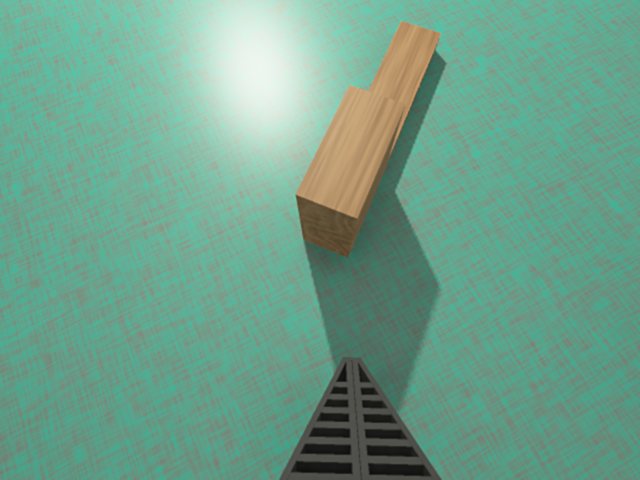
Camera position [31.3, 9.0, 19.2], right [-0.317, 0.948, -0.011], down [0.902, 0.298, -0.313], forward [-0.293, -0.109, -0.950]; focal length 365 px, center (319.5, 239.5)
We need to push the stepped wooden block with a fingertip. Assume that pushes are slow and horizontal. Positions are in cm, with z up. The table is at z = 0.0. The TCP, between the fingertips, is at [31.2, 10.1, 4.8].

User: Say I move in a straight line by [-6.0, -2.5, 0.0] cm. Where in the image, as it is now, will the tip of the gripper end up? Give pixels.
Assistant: [336, 206]

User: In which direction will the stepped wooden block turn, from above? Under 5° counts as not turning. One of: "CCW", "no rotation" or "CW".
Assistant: no rotation
